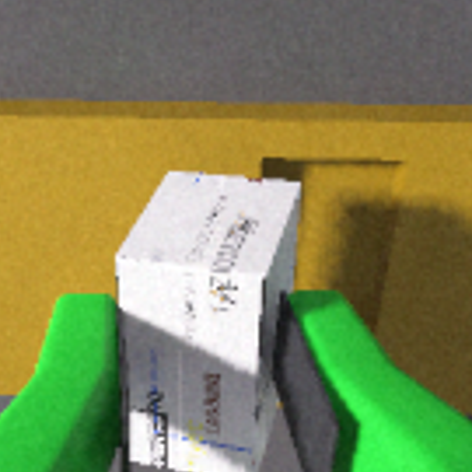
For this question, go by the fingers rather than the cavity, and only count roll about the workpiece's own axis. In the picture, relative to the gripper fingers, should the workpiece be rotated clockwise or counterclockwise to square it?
It should be rotated clockwise.

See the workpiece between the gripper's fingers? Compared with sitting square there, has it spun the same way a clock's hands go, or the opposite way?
It has spun the opposite way to a clock's hands, by 4°.

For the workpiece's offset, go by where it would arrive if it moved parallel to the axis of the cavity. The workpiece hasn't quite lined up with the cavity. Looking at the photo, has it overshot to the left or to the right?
It has overshot to the left.

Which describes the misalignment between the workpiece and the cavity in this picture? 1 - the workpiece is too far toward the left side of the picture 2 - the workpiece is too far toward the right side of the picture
1

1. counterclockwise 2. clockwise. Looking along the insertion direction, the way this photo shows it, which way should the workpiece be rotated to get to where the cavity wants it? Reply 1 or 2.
2

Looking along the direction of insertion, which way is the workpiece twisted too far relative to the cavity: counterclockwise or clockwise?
counterclockwise

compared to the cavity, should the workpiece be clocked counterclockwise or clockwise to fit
clockwise

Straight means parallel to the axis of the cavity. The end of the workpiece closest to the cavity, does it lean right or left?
It leans right.

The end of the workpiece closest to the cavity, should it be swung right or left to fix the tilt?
It should be swung left.

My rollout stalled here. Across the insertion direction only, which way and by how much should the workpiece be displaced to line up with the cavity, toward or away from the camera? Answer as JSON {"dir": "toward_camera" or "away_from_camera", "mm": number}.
{"dir": "away_from_camera", "mm": 8.7}
